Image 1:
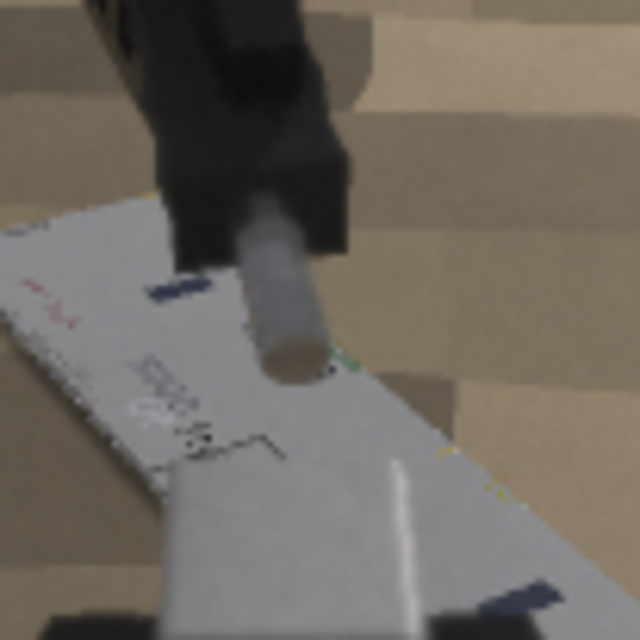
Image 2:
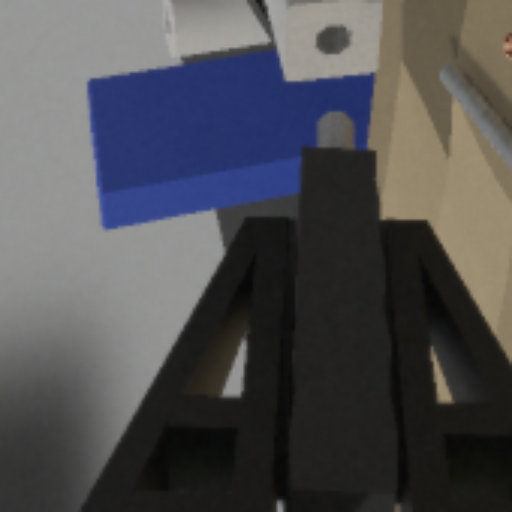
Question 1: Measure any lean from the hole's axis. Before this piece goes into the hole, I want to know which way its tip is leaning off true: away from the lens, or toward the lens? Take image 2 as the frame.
Away from the lens
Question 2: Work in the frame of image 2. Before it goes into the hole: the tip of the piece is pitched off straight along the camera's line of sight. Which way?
Away from the lens
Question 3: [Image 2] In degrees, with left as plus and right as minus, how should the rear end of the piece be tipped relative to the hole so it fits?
-9°
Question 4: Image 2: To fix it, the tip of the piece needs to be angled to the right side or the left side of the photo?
It needs to be angled to the left side.
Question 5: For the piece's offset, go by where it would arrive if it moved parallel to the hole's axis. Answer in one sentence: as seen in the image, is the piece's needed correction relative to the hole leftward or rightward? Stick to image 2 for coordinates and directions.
Its needed correction is rightward.
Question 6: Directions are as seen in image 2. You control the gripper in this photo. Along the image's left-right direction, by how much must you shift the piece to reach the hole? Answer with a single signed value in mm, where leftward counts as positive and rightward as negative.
-2.7 mm
